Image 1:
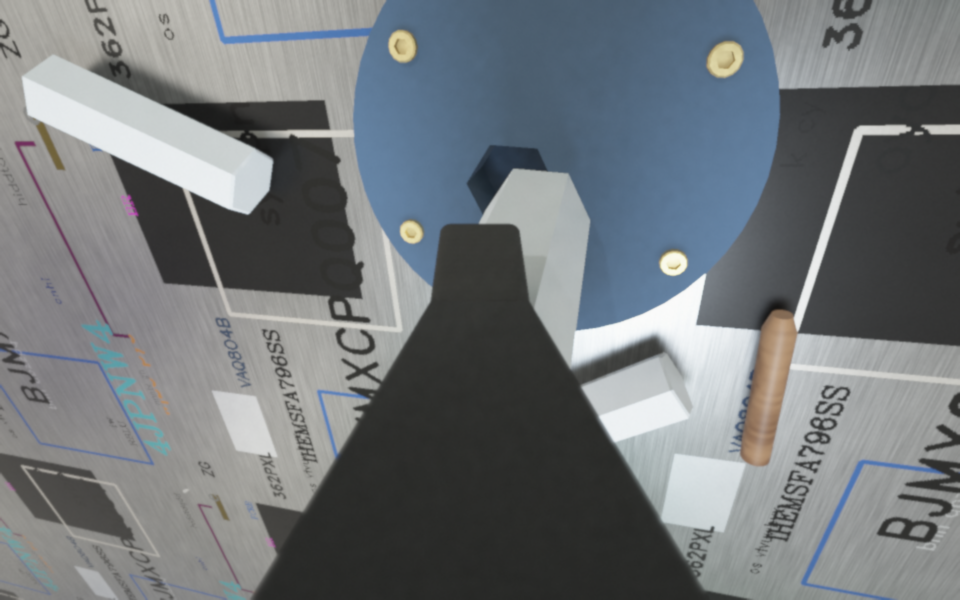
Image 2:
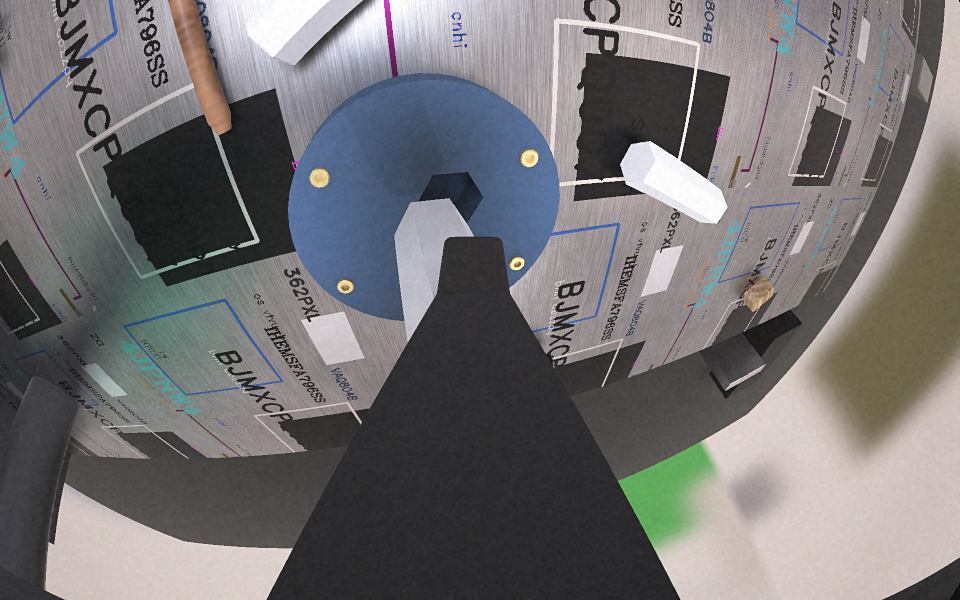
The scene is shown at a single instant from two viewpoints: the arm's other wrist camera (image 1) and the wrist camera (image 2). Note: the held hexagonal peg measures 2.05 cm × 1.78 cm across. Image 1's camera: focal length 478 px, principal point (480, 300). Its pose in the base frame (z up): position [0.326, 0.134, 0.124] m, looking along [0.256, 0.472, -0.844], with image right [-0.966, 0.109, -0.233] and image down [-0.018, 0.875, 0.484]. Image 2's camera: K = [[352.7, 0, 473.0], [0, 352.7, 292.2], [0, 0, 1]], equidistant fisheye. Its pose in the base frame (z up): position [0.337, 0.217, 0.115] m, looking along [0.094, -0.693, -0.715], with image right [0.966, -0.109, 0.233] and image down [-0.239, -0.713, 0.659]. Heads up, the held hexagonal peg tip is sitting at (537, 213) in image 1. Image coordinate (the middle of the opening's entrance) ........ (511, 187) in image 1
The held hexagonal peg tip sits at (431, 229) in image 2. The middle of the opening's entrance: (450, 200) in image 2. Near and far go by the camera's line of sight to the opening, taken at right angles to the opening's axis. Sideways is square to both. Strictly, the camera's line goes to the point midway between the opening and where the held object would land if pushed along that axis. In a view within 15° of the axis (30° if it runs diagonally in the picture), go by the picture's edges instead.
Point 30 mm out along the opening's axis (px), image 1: (480, 236)
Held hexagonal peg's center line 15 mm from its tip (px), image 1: (525, 250)
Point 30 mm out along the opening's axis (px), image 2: (472, 255)
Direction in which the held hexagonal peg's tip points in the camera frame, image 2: [-0.24, -0.57, 0.78]
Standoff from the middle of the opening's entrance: 15.7 mm
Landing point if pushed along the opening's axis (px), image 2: (424, 203)
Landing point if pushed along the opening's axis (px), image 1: (546, 190)

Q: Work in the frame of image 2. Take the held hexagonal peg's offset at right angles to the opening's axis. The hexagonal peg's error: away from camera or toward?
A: Toward the camera.

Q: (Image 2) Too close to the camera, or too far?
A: Too close.

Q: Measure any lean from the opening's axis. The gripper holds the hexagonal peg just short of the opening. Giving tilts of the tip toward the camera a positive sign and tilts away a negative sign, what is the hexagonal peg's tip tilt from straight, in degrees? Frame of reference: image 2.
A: -6.0°

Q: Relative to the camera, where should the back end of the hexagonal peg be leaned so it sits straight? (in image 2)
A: Away from the camera

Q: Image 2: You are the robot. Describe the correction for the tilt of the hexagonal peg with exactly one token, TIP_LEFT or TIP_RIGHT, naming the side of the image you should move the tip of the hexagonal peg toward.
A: TIP_RIGHT
